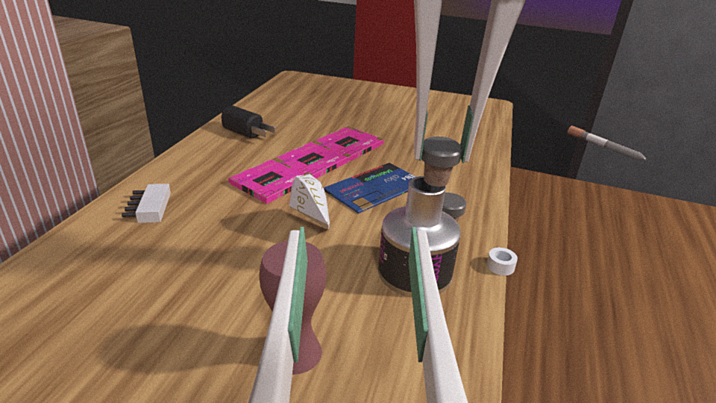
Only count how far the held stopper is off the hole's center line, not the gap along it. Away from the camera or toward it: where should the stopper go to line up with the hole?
Toward it
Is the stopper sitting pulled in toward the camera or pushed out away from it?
Pushed out away from the camera, 3.8 mm.
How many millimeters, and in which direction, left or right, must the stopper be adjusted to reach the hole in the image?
4.8 mm, left
